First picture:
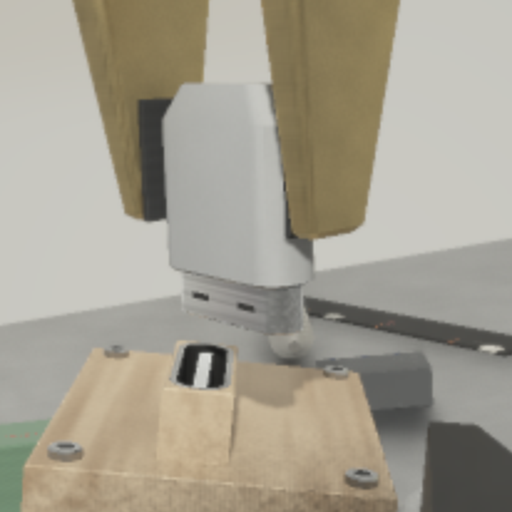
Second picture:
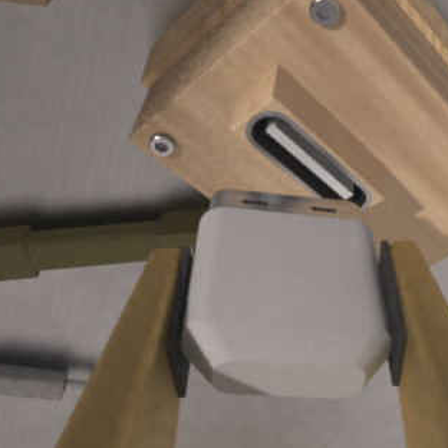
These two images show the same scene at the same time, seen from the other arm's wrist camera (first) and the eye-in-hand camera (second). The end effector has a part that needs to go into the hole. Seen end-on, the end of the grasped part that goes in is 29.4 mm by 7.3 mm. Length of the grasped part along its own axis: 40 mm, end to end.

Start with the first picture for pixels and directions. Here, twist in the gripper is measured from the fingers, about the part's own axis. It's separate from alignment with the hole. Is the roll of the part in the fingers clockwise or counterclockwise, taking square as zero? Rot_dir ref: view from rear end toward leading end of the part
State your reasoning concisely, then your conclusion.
Across its leading end, its midline runs from [223, 323] to [257, 316]
Square in the fingers, that would run from [225, 323] to [255, 316]
So it's rolled about 9° clockwise
=> Clockwise
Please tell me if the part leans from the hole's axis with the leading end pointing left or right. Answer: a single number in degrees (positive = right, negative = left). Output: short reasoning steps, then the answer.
Leading end at [240, 319]
30 mm back along its center line: [234, 143]
If it were straight, that would be at [257, 144]
The difference has a component of 22.9 px left
At about 6.02 px/mm, that's 22.9 / 6.02 = 3.8 mm
Its rear end leans asin(3.8 / 30) = 7° that way, so its leading end points right
=> 7
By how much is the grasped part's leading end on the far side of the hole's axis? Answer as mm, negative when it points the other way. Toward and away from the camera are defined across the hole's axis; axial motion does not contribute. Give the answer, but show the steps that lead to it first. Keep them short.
The first picture: leading end at [240, 319], hole at [203, 364]
The second picture: leading end at [287, 209], hole at [311, 167]
Let g be the gap along the axis, d the offset away from the first picture's camera, and s the offset to the right in the first picture
s ≈ 5.7 mm
In the first picture it looks 8.3 mm out along the axis: 0.97 g + 0.25 d = 8.3
In the second picture it looks -4.2 mm across the axis (right is positive): 0.73 d - 0.69 s = -4.2
Solving: g = 8.7 mm, d = -0.4 mm
=> -0.4
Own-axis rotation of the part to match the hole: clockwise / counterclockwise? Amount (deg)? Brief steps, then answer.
Across its leading end, its midline runs from [223, 323] to [257, 316]
Matched to the hole, that would run from [219, 320] to [261, 319]
So it's rolled about 38° counterclockwise
=> 38 degrees clockwise
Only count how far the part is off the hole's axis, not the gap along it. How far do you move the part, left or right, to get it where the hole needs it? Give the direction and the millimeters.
5.7 mm left
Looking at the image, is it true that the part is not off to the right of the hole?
No
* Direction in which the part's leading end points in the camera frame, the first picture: [0.02, 0.97, 0.25]
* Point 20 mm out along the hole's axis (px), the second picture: [306, 239]
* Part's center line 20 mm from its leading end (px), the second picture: [288, 282]
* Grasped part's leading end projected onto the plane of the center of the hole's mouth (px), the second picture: [290, 179]
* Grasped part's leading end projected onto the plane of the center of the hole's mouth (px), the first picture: [235, 368]
